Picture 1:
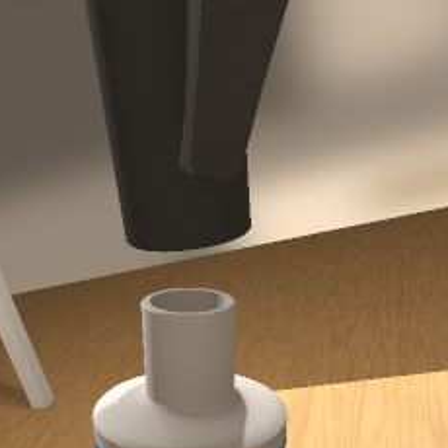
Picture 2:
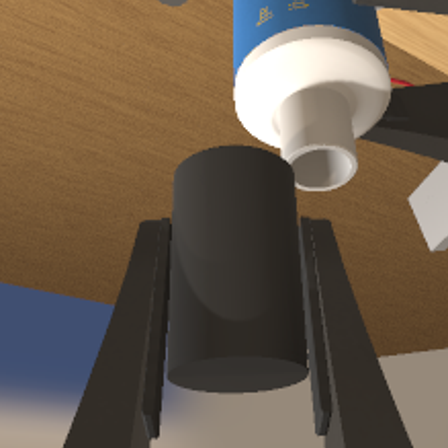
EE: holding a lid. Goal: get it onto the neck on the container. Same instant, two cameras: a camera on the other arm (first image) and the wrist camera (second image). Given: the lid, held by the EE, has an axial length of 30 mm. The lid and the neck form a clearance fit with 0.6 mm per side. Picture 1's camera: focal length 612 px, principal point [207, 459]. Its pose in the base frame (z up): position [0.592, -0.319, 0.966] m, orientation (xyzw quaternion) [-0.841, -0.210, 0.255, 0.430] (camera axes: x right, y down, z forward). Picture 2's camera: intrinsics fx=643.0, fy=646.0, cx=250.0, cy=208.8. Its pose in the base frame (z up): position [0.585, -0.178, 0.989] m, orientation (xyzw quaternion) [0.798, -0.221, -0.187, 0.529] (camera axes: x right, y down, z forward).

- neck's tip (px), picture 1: [188, 300]
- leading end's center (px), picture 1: [188, 234]
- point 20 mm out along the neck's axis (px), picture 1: [186, 122]
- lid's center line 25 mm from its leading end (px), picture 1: [164, 22]
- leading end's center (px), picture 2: [234, 178]
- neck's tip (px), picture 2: [320, 169]
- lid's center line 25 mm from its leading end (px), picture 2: [237, 341]
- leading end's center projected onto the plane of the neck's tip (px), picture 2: [233, 151]
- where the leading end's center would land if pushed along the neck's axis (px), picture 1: [189, 271]
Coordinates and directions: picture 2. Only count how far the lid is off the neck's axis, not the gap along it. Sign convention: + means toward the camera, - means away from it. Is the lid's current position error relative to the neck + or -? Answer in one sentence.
The error is +.
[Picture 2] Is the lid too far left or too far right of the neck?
left
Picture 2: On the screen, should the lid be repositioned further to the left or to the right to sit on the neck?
It should be repositioned further to the right.
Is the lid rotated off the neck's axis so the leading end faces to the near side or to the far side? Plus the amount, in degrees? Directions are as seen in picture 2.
near side, 7°
